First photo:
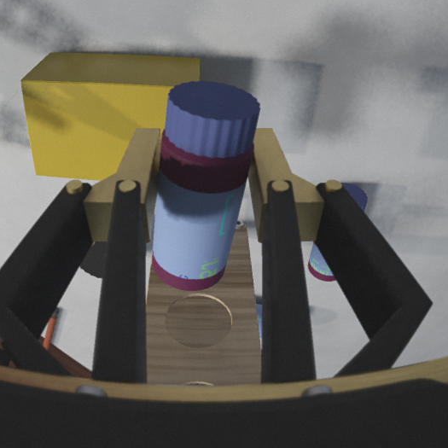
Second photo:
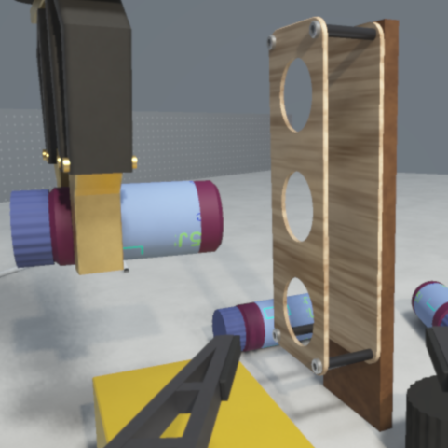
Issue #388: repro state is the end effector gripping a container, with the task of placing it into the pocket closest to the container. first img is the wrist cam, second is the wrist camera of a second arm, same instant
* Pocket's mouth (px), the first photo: [198, 319]
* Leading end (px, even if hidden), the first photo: [188, 265]
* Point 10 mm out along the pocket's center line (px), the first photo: [198, 307]
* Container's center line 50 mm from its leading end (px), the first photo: [204, 164]
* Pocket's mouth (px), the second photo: [296, 206]
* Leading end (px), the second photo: [216, 215]
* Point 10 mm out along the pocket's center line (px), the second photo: [276, 208]
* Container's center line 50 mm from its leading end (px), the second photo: [85, 224]
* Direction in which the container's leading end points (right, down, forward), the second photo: [0.92, -0.07, 0.39]
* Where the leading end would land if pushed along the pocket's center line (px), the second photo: [301, 208]
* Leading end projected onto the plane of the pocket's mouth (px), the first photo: [188, 318]
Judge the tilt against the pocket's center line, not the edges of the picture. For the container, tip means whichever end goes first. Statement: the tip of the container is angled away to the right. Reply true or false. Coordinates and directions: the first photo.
false
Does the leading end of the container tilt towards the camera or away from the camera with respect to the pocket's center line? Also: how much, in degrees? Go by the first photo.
0 deg
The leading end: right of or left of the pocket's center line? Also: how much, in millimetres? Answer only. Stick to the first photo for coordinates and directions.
Left, 5 mm
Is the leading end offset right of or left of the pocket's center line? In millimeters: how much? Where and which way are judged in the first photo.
Left, 5 mm
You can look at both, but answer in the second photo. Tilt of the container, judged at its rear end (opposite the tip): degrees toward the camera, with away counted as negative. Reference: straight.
-6°
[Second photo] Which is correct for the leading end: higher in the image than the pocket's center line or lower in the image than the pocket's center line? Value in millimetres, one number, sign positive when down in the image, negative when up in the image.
1
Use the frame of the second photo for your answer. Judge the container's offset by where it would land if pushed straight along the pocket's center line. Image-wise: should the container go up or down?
Up
